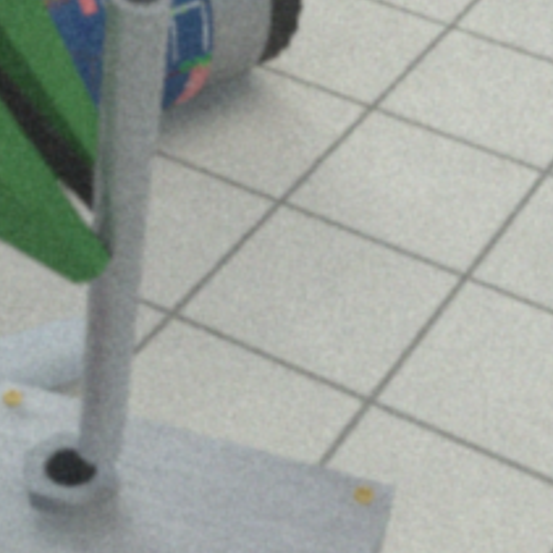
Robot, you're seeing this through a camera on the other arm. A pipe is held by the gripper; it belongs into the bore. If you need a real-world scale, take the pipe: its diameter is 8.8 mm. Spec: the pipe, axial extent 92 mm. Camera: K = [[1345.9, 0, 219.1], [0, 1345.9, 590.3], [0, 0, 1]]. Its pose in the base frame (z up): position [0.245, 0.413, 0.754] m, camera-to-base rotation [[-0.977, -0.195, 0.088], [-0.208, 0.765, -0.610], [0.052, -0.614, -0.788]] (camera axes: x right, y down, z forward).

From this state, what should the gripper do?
Tilt the pipe's upper end 4 deg left, pivoting on its tip. Move the pipe 5.8 mm left and 2.1 mm away from the camera. Then slide it straight in.

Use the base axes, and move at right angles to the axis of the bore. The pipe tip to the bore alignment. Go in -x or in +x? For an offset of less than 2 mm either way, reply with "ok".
+x

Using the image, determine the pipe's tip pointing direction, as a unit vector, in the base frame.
[0.08, 0.00, -1.00]

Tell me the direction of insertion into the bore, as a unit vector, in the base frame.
[0.00, 0.00, -1.00]

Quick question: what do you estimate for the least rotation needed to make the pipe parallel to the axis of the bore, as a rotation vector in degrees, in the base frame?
[0, 5, 0]
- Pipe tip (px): (100, 448)
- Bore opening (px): (70, 466)
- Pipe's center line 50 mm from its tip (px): (118, 238)
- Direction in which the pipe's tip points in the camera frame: [-0.13, 0.59, 0.79]
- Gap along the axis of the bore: 7.1 mm
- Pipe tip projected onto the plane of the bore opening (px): (101, 473)
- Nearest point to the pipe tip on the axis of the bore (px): (69, 441)
